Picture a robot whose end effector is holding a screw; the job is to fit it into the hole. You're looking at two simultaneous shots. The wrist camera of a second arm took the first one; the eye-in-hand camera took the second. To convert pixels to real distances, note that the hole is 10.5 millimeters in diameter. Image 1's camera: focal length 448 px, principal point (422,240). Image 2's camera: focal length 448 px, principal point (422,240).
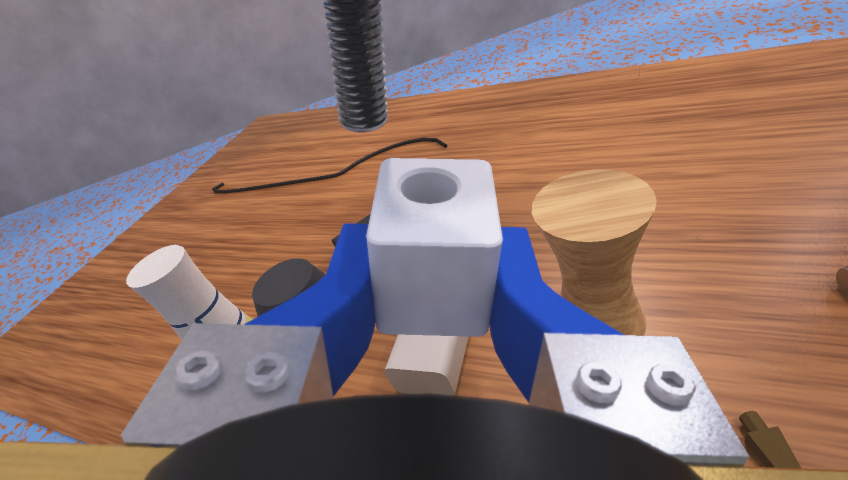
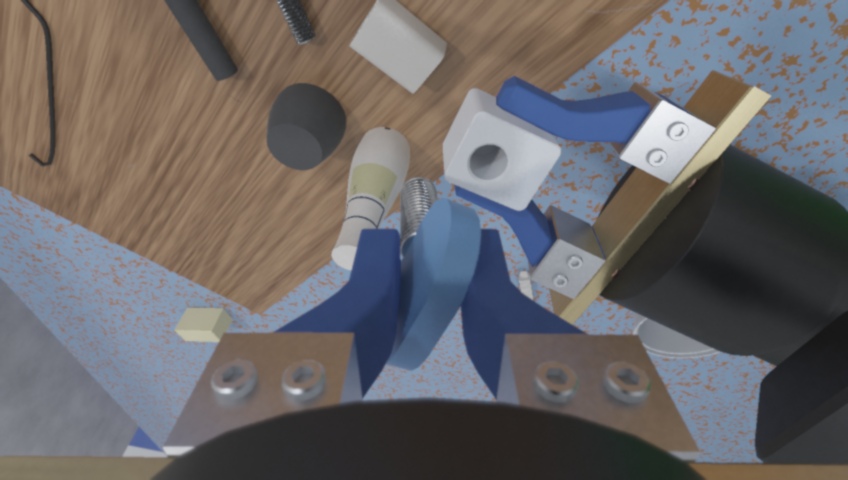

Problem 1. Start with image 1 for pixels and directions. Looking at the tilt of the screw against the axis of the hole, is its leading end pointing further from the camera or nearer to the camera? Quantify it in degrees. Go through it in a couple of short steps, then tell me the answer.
Leading end at (363,120)
20 mm back along its center line: (353,13)
If it were straight, that would be at (353,12)
The difference has a component of 1.6 px nearer to the camera
At about 1.6 px/mm, that's 1.6 / 1.6 = 1.0 mm
Its rear end leans asin(1.0 / 20) = 3° that way, so its leading end points further from the camera
Answer: Further, 3 deg
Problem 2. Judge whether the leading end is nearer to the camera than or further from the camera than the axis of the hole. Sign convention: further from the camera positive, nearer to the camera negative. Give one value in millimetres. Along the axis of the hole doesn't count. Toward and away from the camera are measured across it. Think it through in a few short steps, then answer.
Image 1: leading end at (363,120), hole at (429,184)
Image 2: leading end at (418,192), hole at (488,163)
Let g be the gap along the axis, d the offset away from image 1's camera, and s the offset to the right in image 1
s ≈ -11.9 mm
In image 1 it looks 12.6 mm out along the axis: 0.83 g + 0.55 d + 0.05 s = 12.6
In image 2 it looks 2.2 mm out along the axis: 0.42 g - 0.54 d - 0.73 s = 2.2
Solving: g = 5.2 mm, d = 16.1 mm
Answer: 16.1
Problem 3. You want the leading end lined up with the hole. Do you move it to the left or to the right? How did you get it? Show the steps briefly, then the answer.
Leading end at (363,120), hole at (429,184)
Gap along the axis ≈ 5.1 mm
Pushed straight in, it lands at (365,143)
Its miss has a component of 61.1 px to the left
Scale that way ≈ 5.13 px/mm
Offset = 61.1 / 5.13 = 11.9 mm
Answer: Right
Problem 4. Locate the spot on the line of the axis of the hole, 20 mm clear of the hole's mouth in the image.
(430,75)
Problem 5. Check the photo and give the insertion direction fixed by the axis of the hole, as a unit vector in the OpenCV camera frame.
[0.00, 0.76, 0.65]
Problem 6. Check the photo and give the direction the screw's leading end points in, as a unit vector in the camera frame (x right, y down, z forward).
[0.00, 0.72, 0.69]
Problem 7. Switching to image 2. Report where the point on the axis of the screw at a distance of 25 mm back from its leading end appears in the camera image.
(421,245)
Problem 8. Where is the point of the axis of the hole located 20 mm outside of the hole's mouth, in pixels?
(498,198)
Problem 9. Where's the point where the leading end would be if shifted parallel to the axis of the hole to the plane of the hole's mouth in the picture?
(419,184)
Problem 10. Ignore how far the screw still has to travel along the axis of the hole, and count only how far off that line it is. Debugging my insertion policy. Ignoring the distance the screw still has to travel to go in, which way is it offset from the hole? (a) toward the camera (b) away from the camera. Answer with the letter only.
b
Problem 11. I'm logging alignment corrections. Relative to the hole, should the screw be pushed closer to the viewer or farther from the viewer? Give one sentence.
It should be pushed closer to the viewer.
